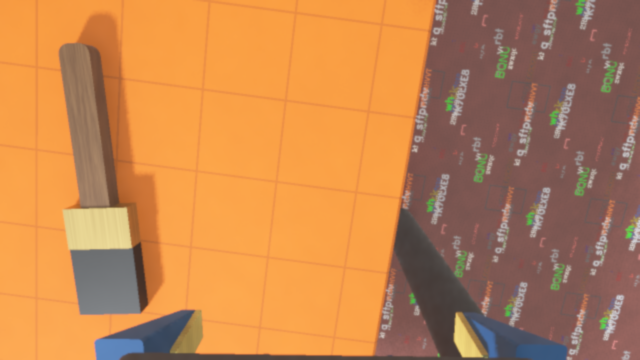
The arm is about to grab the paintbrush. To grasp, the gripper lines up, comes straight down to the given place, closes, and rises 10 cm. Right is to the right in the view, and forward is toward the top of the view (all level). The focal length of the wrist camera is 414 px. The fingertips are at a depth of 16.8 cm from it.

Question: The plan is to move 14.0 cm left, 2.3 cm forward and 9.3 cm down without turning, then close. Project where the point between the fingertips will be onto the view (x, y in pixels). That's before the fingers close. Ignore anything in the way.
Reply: [104, 208]

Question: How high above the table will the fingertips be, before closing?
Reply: 0.9 cm

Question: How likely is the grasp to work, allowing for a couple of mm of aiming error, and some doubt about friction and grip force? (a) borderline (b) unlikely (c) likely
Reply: c
